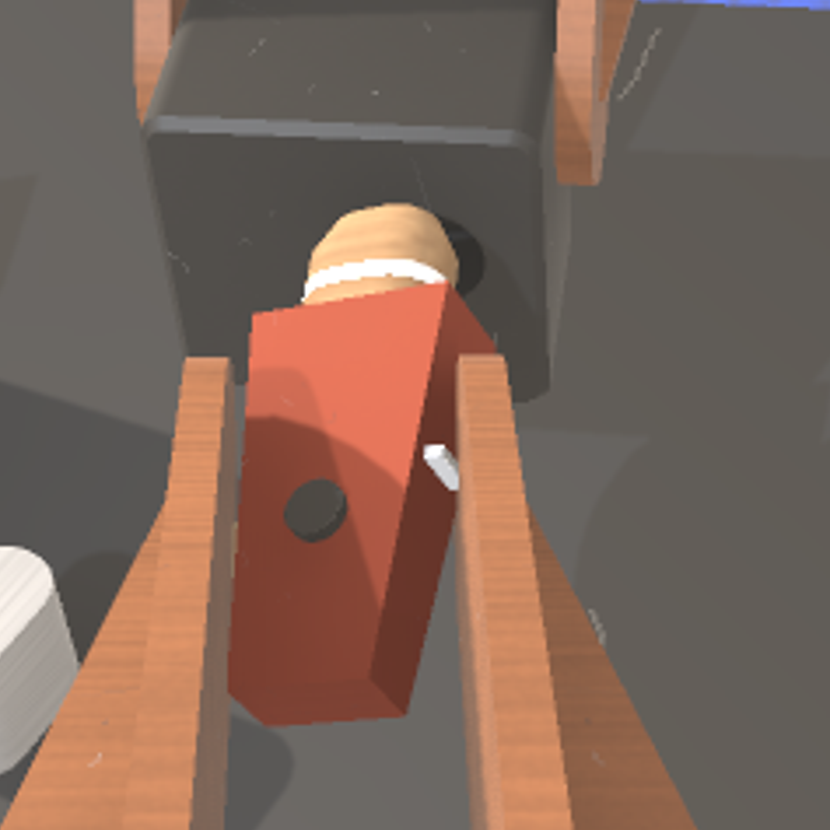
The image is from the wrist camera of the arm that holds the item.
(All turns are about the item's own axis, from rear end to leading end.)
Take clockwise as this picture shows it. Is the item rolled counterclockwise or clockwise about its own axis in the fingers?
counterclockwise

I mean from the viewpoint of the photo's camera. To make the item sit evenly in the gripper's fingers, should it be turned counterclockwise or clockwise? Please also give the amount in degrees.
26 deg clockwise

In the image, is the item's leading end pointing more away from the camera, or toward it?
away
